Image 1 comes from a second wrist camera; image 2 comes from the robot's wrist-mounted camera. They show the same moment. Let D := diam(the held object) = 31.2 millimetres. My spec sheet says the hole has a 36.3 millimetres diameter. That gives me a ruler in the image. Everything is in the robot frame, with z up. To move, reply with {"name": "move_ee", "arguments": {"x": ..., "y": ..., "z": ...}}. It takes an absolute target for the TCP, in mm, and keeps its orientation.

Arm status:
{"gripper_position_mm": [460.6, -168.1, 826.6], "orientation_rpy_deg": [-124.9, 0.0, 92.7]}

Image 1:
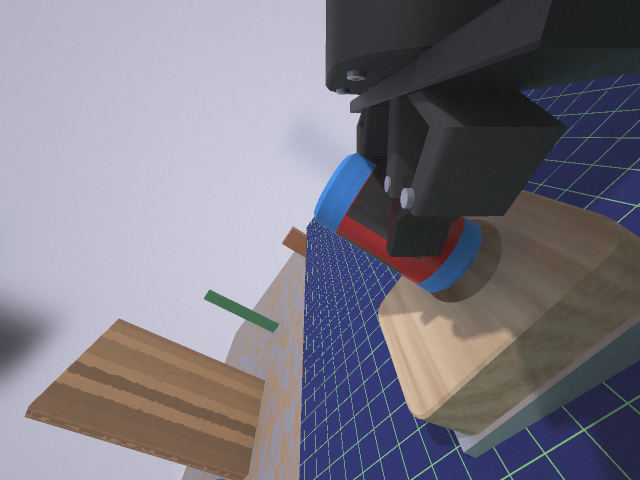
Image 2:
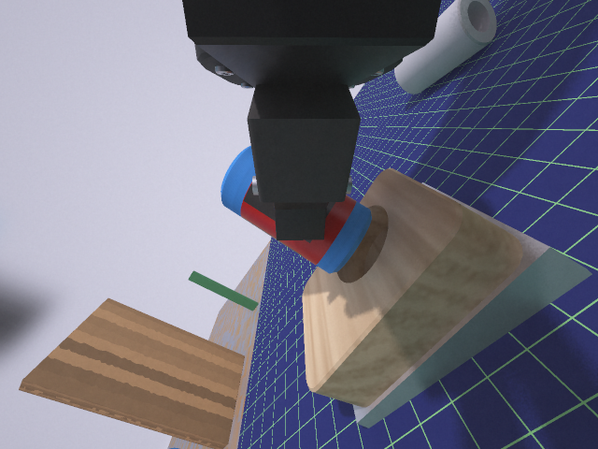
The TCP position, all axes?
[460.6, -168.1, 826.6]
